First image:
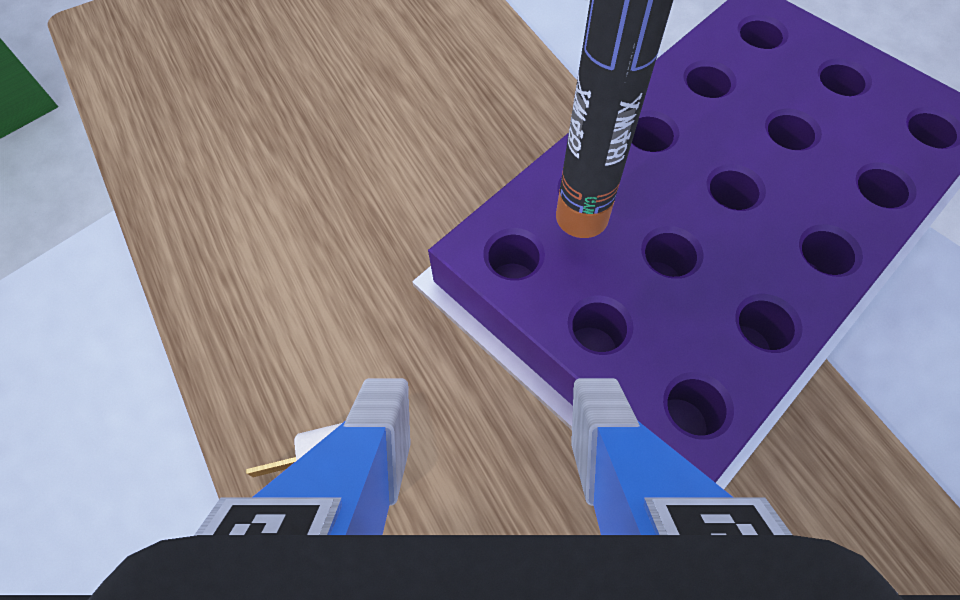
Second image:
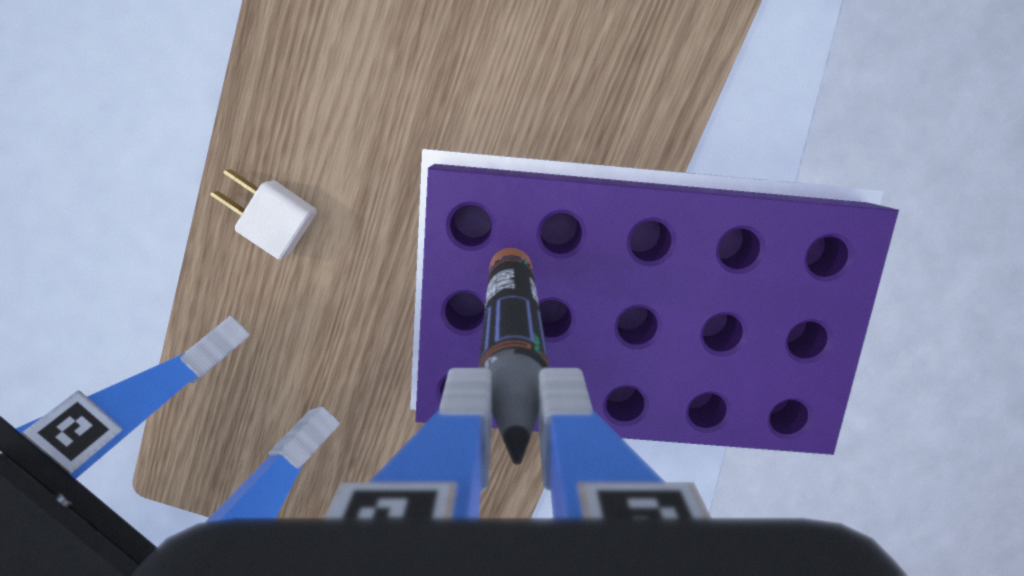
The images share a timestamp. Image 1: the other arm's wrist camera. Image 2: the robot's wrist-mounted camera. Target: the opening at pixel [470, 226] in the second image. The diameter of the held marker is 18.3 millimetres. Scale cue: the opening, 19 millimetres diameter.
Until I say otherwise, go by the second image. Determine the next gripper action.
Move the held marker 18 mm to the left and 15 mm toward the top of the picture. Then push it straight in.
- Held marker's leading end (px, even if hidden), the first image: (581, 217)
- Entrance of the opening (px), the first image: (514, 253)
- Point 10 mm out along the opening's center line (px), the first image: (514, 238)
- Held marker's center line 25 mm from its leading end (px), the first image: (592, 171)
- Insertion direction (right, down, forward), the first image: [0.01, 0.46, 0.89]
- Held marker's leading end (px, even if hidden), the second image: (510, 268)
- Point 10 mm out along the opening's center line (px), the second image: (469, 230)
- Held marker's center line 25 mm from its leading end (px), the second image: (511, 283)
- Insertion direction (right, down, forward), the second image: [0.00, -0.27, 0.96]
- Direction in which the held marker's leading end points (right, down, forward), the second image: [-0.01, -0.27, 0.96]
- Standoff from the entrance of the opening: 17 mm
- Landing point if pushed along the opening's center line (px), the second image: (510, 259)
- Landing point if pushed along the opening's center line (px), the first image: (576, 243)
